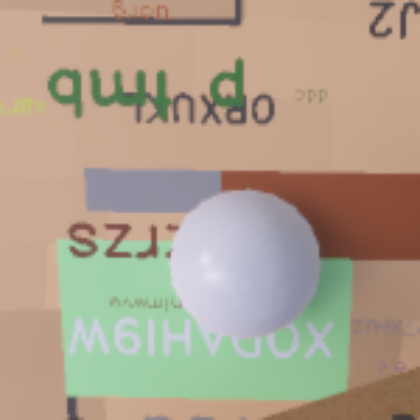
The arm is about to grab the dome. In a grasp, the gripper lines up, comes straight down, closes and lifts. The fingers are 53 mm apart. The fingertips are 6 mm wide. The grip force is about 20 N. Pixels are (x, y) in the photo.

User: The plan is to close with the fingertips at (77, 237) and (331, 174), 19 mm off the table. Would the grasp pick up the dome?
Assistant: No
